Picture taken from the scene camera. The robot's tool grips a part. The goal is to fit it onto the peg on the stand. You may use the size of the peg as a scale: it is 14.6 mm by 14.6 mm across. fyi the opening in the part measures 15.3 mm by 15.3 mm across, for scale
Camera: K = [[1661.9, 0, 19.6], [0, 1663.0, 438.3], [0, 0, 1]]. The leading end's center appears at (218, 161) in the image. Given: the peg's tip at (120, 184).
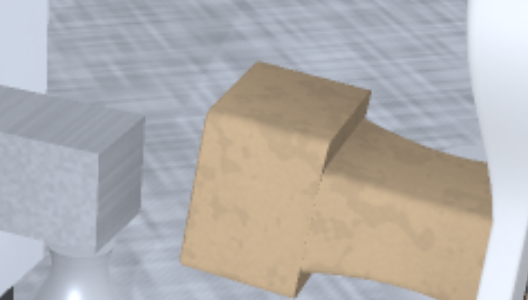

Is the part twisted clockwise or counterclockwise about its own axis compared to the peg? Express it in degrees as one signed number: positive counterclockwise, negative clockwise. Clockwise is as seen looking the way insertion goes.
-2

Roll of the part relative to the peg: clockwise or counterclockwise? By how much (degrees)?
clockwise, 2 deg

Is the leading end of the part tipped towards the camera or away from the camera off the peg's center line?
towards

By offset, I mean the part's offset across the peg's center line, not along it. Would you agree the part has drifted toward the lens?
No

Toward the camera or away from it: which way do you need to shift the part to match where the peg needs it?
Toward

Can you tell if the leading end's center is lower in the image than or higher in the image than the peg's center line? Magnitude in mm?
higher, 5.9 mm

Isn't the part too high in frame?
Yes

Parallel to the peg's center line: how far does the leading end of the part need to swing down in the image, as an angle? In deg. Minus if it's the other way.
3

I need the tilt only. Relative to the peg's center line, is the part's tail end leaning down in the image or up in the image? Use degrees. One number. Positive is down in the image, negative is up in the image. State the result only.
3
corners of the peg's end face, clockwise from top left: (99, 154), (145, 115), (140, 212), (95, 254)
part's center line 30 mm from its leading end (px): (427, 220)
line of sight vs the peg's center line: 68 deg
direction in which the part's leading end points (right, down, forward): [-0.91, -0.31, 0.28]
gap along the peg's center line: 8.7 mm
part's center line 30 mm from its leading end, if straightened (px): (428, 207)
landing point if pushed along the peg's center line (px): (161, 149)
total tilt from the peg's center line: 6 deg
